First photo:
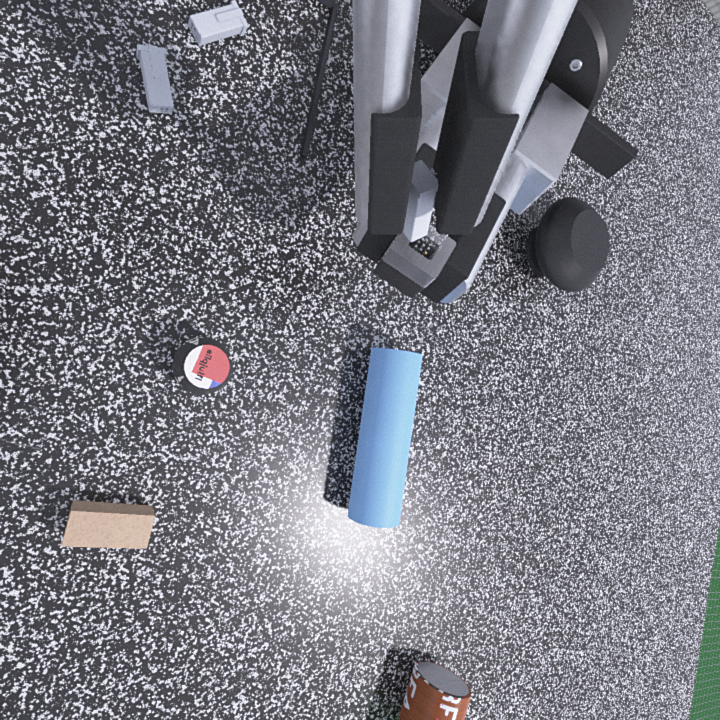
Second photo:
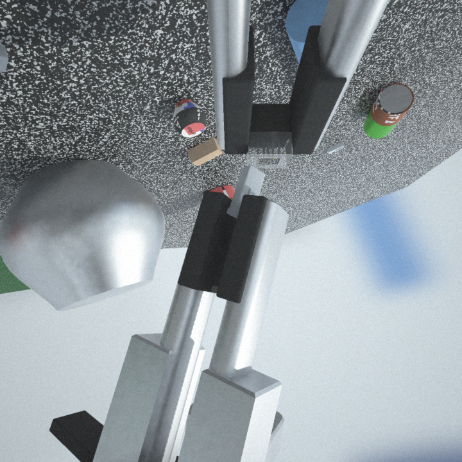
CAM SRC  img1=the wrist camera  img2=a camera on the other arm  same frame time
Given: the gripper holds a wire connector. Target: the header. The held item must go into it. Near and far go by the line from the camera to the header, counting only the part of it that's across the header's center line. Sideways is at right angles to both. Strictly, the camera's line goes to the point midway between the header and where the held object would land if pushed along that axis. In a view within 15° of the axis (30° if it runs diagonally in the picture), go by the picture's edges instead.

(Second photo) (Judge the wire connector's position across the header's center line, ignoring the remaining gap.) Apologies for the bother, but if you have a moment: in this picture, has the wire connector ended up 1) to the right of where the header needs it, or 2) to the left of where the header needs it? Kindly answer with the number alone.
2
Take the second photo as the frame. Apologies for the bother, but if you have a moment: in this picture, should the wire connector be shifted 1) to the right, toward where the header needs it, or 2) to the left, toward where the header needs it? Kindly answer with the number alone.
1
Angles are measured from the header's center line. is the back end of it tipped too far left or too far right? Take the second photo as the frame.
left
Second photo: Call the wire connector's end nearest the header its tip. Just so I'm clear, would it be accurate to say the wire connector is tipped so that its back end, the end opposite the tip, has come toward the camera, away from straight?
Yes
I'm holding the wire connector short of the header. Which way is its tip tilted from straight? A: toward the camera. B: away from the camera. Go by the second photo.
B
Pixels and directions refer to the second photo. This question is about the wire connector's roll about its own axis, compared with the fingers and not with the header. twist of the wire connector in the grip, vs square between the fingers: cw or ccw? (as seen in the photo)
ccw
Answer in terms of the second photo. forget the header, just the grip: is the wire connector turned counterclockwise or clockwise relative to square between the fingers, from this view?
counterclockwise
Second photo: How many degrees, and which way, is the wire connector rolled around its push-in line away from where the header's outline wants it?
32° clockwise.
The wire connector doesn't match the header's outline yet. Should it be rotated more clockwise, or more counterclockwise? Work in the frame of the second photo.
It should be rotated more counterclockwise.
